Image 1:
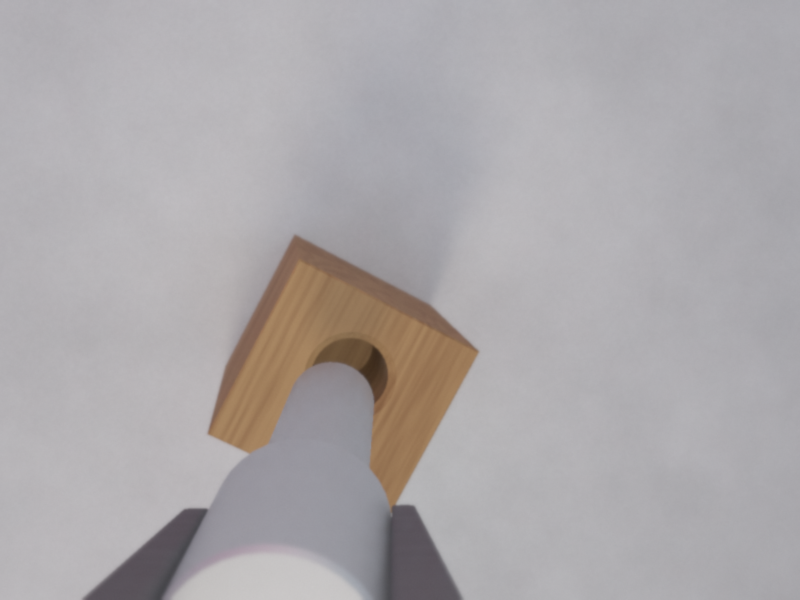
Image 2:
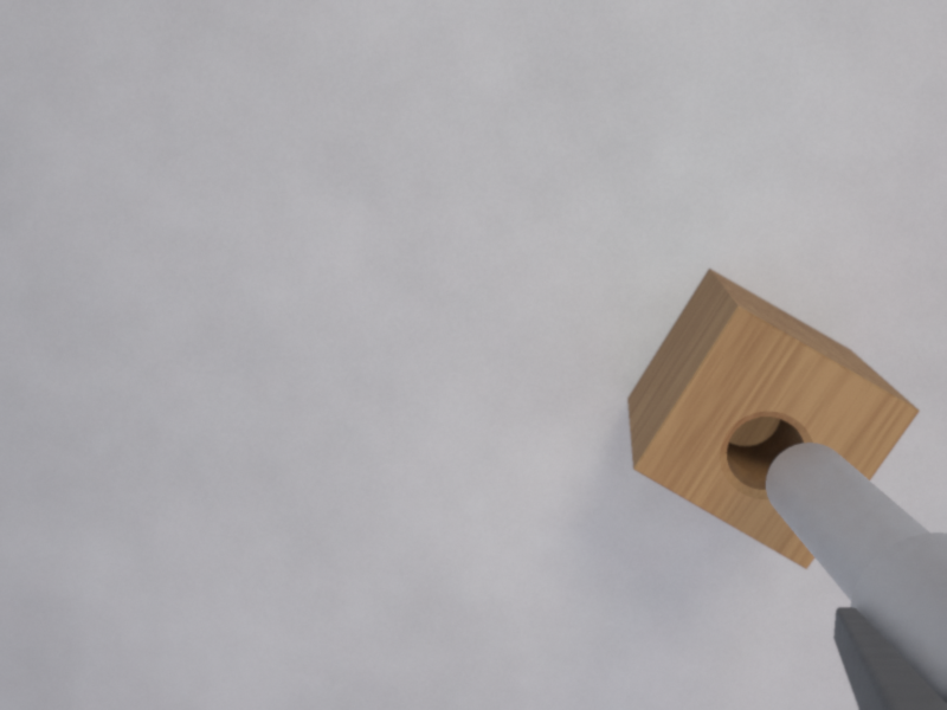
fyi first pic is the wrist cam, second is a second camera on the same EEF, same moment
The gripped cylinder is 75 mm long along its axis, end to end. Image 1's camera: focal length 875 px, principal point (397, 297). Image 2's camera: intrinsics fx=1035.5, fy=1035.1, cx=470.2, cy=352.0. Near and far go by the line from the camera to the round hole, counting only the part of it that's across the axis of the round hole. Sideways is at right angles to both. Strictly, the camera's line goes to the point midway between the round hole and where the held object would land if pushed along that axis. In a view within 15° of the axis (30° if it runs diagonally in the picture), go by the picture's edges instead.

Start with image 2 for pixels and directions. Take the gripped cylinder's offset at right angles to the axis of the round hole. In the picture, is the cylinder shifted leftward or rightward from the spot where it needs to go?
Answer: It's shifted rightward.

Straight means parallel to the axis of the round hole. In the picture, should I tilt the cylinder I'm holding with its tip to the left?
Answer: No

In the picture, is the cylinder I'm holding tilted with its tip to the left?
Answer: Yes
